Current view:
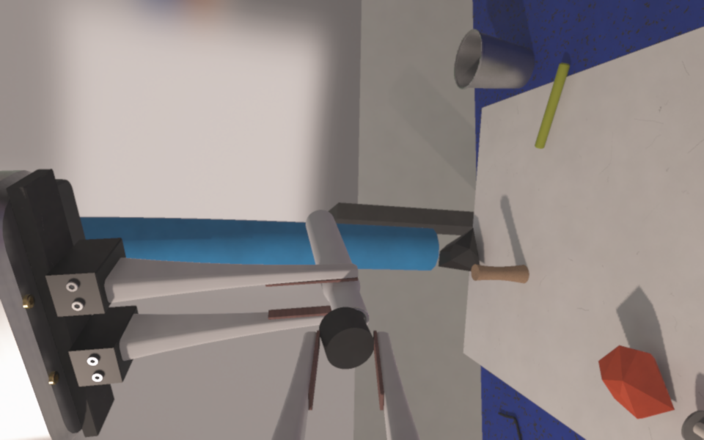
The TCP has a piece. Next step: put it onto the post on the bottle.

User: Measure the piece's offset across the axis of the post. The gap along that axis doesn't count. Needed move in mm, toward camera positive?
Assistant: -1.4 mm
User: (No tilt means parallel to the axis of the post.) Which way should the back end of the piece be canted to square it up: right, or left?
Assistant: It should be canted left.
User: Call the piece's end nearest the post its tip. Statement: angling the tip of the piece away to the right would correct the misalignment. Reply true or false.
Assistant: true
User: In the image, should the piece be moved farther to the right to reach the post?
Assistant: Yes
